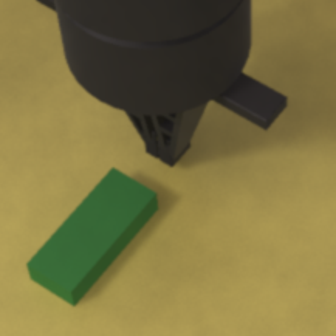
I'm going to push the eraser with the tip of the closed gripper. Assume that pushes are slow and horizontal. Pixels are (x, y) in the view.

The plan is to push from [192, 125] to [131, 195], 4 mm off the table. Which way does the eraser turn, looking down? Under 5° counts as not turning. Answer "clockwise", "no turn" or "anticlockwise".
no turn
